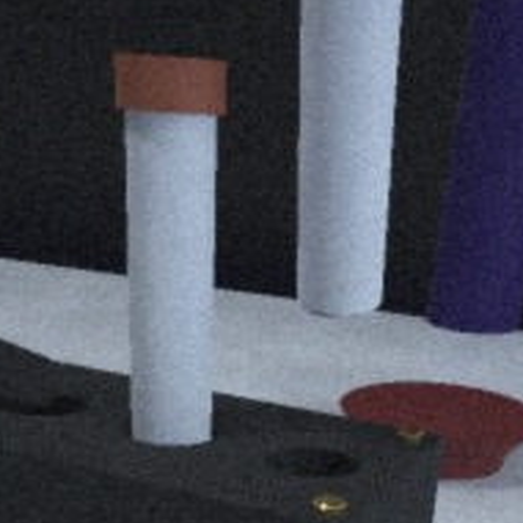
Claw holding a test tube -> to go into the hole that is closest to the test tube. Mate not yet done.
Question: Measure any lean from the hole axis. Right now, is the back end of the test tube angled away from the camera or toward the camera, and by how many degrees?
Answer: Toward the camera, 11 degrees

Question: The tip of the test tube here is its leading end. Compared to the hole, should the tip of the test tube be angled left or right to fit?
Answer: Left.

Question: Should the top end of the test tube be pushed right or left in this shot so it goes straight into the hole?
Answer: Right.

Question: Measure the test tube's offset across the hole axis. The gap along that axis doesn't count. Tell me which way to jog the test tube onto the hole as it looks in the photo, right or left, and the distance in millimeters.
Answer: Left, 3 millimeters

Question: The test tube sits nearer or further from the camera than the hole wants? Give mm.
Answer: Further, 11 mm.

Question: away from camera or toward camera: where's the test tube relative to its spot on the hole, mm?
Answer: away from camera, 11 mm
